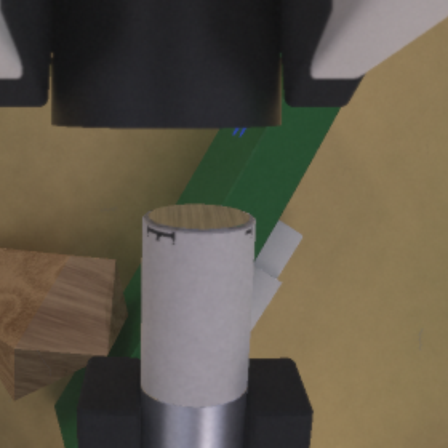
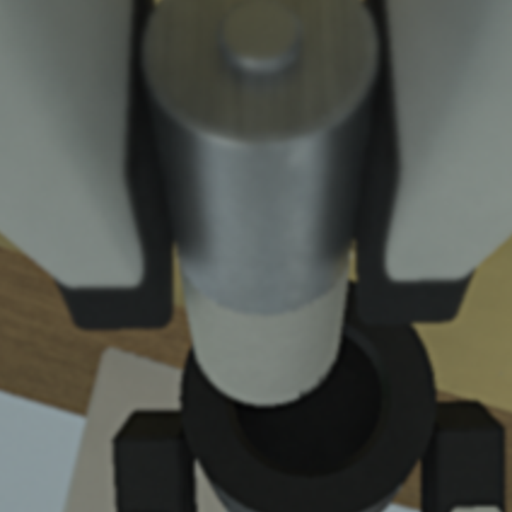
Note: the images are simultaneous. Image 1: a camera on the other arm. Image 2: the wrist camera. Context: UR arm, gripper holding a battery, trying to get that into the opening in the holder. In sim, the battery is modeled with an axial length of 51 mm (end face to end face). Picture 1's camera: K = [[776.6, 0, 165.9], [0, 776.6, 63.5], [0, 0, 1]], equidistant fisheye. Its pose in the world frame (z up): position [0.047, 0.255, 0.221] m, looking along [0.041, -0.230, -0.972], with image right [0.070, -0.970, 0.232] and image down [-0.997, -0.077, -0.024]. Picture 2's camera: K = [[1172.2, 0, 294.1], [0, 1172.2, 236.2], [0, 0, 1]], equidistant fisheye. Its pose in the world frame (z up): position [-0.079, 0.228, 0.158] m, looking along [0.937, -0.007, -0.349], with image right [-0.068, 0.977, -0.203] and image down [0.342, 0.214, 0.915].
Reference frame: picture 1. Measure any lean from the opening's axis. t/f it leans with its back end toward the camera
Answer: false
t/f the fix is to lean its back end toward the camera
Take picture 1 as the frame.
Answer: true
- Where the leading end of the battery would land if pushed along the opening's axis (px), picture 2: (268, 363)
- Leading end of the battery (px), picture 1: (199, 215)
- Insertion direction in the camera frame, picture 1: [0.00, -1.00, 0.05]
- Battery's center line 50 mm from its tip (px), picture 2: (260, 42)
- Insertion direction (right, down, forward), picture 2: [0.00, 0.34, 0.94]
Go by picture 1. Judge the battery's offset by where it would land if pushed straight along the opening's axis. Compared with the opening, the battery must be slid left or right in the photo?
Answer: Left
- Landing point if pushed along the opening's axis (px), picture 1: (199, 123)
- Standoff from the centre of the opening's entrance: 11.7 mm
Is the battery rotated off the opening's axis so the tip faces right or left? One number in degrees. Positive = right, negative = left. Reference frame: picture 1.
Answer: 1.2
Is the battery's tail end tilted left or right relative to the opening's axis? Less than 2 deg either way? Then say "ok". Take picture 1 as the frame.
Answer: ok
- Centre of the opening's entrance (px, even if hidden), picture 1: (166, 124)
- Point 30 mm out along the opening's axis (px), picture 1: (166, 362)
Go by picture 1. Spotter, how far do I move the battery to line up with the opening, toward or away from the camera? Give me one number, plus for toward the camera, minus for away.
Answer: +3.7 mm
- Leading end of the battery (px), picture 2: (266, 336)
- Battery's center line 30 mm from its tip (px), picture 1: (192, 423)
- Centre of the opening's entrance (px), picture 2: (308, 395)
